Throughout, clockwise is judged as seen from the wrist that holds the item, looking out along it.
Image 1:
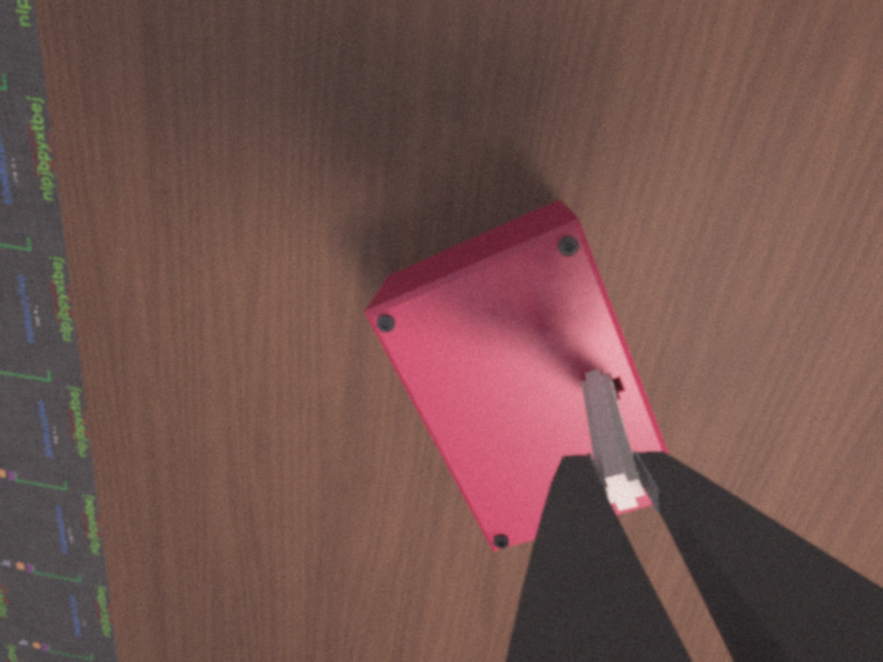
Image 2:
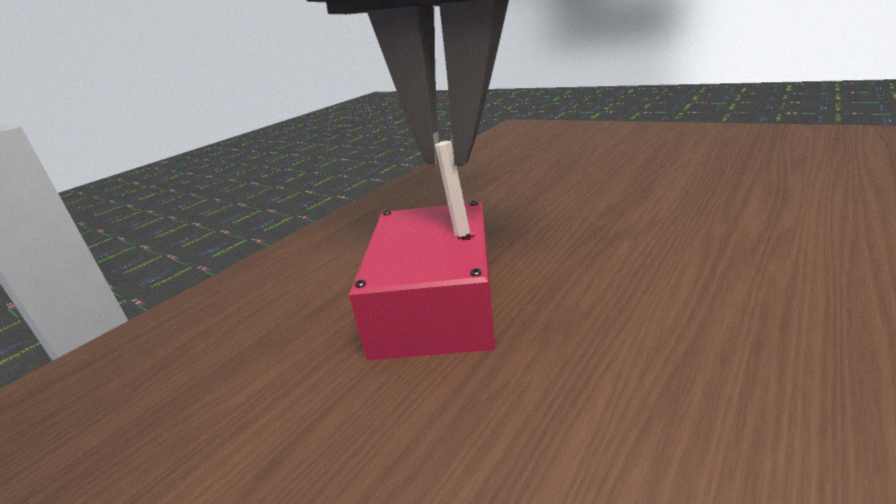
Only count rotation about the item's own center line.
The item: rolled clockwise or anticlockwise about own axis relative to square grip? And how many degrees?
21° anticlockwise
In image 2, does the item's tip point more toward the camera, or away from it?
Away
